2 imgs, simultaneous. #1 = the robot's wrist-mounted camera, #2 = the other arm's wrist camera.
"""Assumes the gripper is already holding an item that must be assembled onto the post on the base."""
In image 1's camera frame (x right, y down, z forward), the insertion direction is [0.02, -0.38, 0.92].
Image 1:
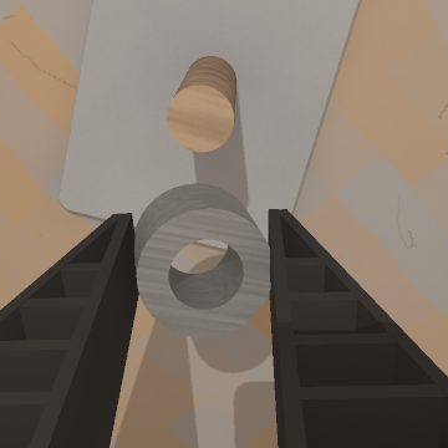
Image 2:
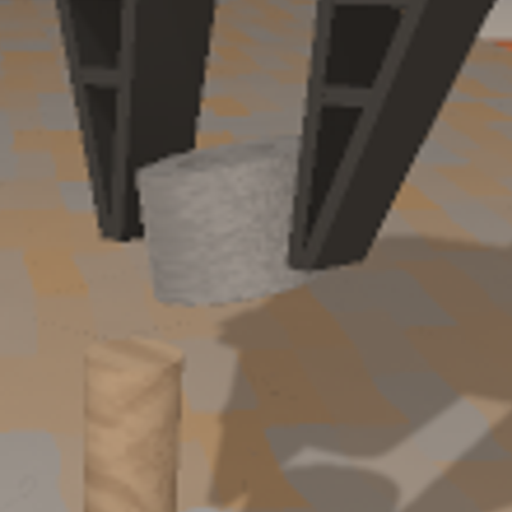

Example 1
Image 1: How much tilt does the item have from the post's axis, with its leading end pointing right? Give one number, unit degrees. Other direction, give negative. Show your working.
Leading end at (195, 242)
10 mm back along its center line: (200, 259)
If it were straight, that would be at (191, 260)
The difference has a component of 8.3 px right
At about 4.83 px/mm, that's 8.3 / 4.83 = 1.7 mm
Its tail end leans asin(1.7 / 10) = 10° that way, so its leading end points left
So: -10
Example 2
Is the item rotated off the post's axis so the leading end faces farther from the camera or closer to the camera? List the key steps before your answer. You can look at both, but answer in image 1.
Leading end at (195, 242)
10 mm back along its center line: (200, 259)
If it were straight, that would be at (191, 260)
The difference has a component of 3.4 px closer to the camera
At about 4.42 px/mm, that's 3.4 / 4.42 = 0.8 mm
Its tail end leans asin(0.8 / 10) = 5° that way, so its leading end points farther from the camera
So: farther
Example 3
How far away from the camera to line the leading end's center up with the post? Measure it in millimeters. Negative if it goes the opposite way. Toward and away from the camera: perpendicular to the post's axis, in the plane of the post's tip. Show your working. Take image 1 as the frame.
Image 1: leading end at (195, 242), post at (200, 119)
Image 2: leading end at (240, 282), post at (133, 354)
Let g be the gap along the axis, d the offset away from image 1's camera, and s the offset to the right in image 1
s ≈ 4.5 mm
In image 1 it looks 26.0 mm out along the axis: 0.21 g + 0.97 d - 0.07 s = 26.0
In image 2 it looks 10.9 mm out along the axis: 0.95 g + 0.21 d + 0.23 s = 10.9
Solving: g = 4.6 mm, d = 26.1 mm
So: -26.1
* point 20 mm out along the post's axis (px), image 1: (194, 141)
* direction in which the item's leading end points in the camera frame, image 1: [-0.16, -0.34, 0.92]
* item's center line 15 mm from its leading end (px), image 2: (229, 181)
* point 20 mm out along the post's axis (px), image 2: (137, 211)
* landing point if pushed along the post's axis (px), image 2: (238, 310)
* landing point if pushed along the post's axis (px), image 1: (196, 235)
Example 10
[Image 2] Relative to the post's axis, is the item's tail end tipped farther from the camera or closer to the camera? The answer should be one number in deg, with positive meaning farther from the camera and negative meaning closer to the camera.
4
